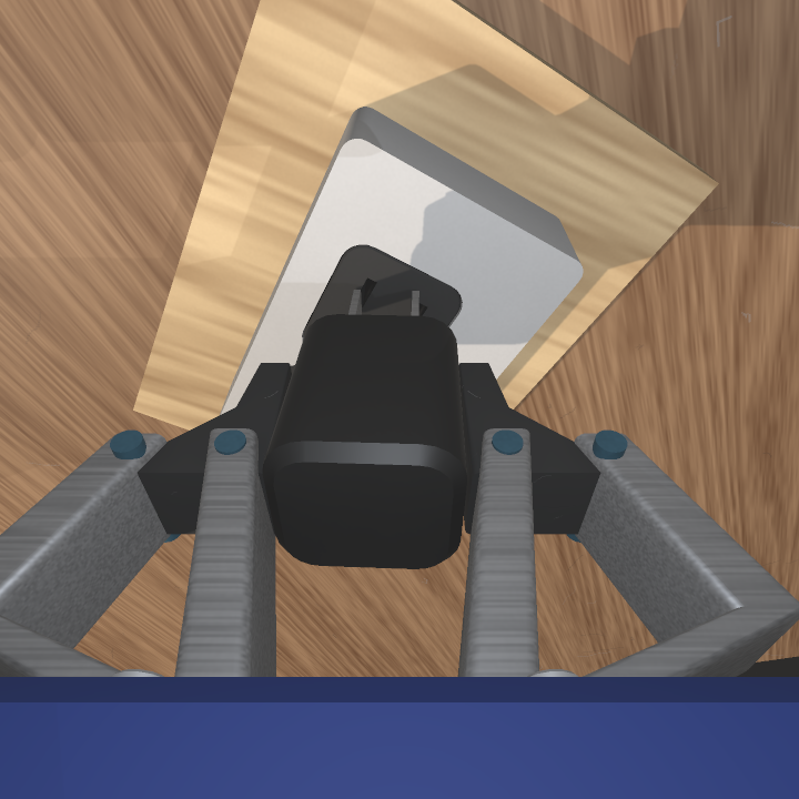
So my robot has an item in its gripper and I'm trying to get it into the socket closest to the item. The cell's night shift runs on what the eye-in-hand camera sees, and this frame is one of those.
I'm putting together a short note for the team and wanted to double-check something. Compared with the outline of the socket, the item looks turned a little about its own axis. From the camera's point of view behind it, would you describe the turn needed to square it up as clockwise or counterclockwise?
Clockwise
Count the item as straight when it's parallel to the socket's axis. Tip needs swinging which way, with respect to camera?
Toward the camera.
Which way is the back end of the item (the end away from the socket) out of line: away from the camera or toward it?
Toward it
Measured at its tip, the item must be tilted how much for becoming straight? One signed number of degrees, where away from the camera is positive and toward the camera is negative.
-2°
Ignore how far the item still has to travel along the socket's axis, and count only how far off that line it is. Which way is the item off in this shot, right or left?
It's off to the right.
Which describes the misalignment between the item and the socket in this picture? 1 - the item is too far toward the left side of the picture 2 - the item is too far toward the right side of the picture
2
